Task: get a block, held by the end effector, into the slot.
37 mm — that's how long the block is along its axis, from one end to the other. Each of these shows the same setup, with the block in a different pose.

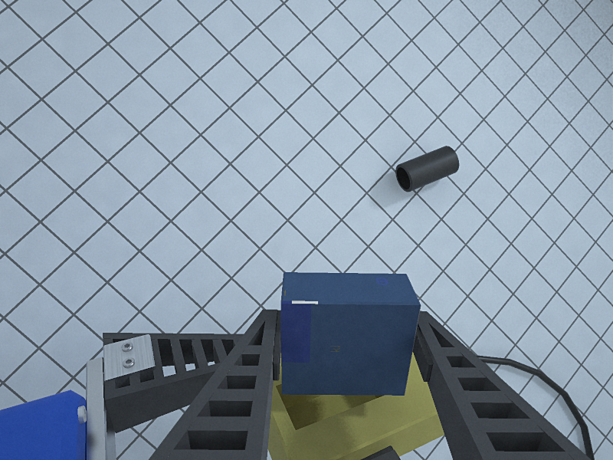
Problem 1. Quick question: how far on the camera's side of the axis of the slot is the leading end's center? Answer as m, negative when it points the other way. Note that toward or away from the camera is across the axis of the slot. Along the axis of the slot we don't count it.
0.0023

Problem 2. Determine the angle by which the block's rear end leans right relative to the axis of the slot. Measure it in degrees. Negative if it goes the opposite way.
-6

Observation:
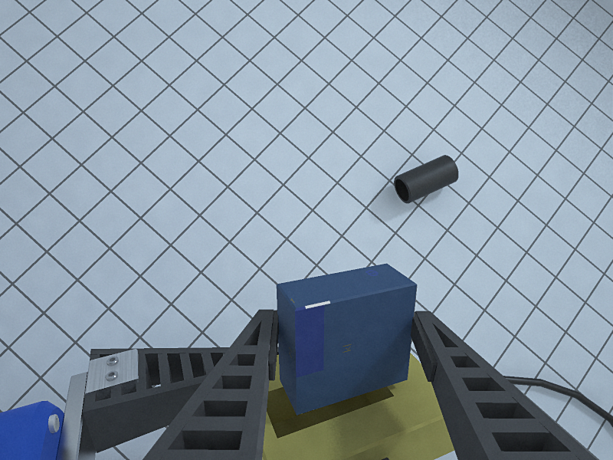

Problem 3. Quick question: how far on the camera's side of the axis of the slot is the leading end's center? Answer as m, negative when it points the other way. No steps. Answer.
-0.0038

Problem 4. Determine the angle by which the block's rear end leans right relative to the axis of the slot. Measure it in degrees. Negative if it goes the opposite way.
-1

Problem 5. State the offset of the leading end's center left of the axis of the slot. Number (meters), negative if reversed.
-0.0052

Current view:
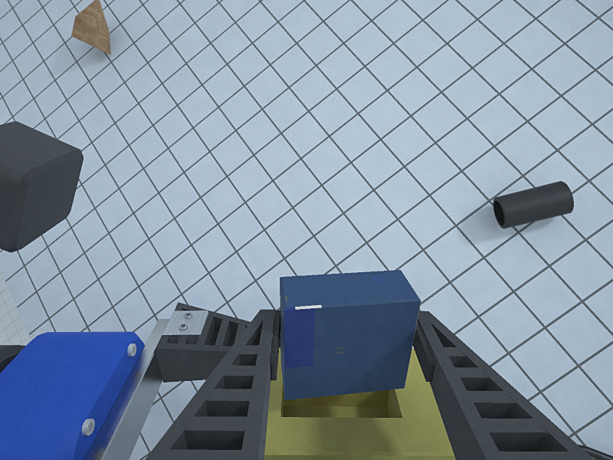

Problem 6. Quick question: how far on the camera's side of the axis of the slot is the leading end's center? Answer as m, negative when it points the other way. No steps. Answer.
0.0004

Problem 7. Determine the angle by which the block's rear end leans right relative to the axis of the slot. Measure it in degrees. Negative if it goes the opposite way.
0

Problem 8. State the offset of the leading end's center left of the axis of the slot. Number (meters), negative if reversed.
0.0002
